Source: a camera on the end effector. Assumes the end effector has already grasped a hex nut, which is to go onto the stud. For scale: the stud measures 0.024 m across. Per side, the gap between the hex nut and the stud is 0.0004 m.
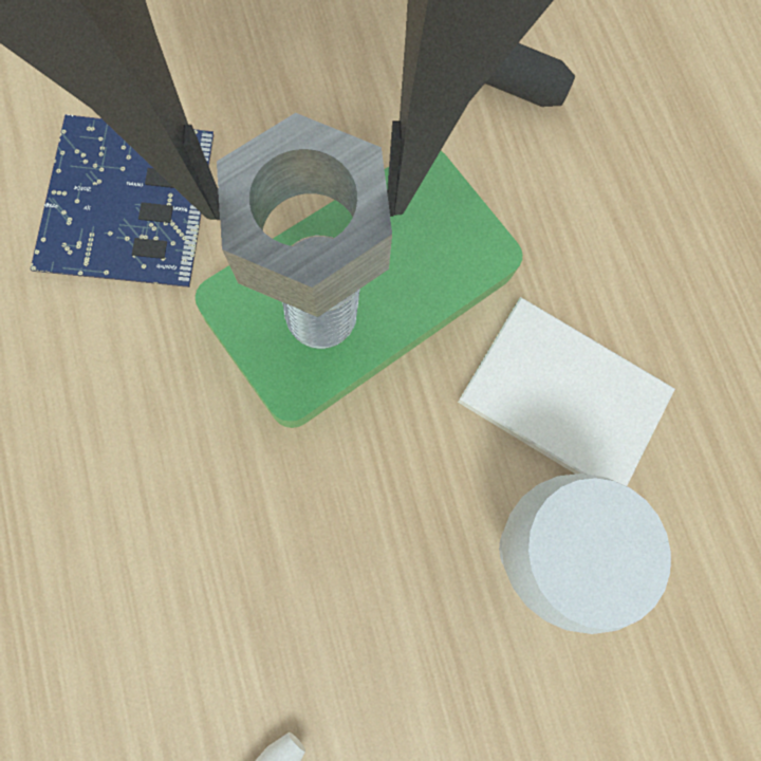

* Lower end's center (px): (310, 236)
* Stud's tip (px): (320, 271)
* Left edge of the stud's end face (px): (281, 272)
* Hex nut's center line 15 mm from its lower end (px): (305, 208)
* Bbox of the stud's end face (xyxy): [281, 236, 358, 308]
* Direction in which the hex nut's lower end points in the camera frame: [-0.03, 0.24, 0.97]
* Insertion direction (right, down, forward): [-0.08, 0.24, 0.97]
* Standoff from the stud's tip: 16 mm
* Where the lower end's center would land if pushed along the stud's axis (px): (311, 262)
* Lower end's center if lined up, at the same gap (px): (319, 246)
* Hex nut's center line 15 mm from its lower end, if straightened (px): (308, 208)
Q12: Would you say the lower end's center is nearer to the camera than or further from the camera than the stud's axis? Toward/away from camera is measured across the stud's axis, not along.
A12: Further
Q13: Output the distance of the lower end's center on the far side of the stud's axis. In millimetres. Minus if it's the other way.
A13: 3
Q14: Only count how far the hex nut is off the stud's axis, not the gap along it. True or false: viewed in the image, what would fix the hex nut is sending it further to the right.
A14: True
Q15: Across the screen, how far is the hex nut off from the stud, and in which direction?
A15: 2 mm to the left
